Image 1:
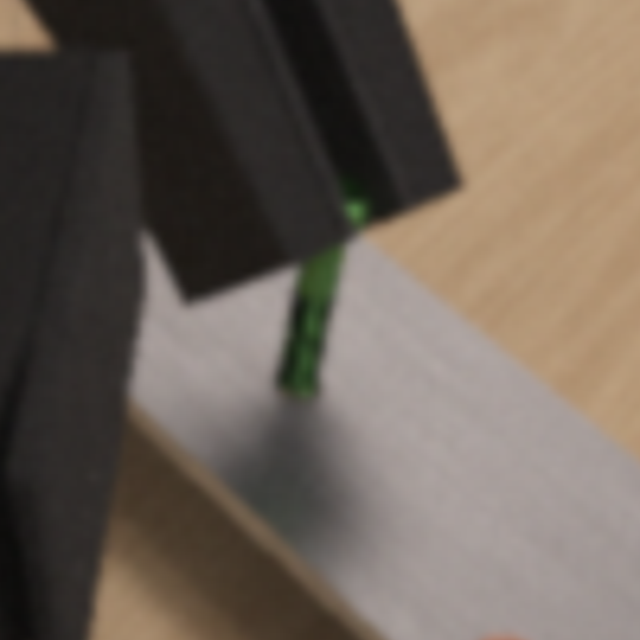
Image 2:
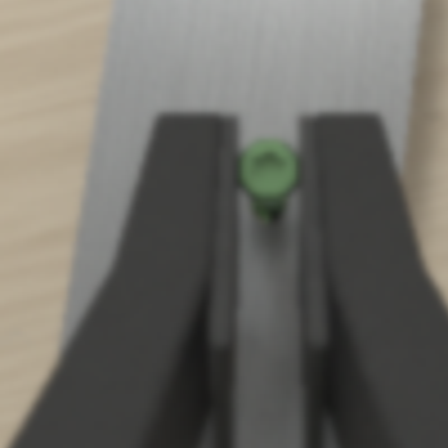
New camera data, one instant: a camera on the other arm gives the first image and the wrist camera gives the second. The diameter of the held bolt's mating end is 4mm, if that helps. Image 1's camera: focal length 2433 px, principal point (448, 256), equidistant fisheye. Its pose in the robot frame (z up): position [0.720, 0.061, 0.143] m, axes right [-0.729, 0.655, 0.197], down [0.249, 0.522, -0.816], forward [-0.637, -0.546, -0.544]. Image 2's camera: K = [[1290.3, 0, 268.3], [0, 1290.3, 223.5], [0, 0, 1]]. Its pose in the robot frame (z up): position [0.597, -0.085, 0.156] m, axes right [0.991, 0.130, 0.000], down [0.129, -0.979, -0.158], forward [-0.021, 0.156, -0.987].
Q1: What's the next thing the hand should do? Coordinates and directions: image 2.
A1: It's lined up and straight, so slide it straight in.
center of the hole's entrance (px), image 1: (298, 385)
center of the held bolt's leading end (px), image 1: (296, 382)
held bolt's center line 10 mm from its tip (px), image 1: (314, 291)
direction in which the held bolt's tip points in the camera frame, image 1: [-0.20, 0.82, 0.54]
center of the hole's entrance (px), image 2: (268, 202)
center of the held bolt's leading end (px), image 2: (269, 205)
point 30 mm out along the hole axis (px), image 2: (268, 145)
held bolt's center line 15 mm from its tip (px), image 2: (268, 179)
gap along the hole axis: 0.2 mm
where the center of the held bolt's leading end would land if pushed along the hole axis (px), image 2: (269, 205)
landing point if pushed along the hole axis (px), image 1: (295, 383)
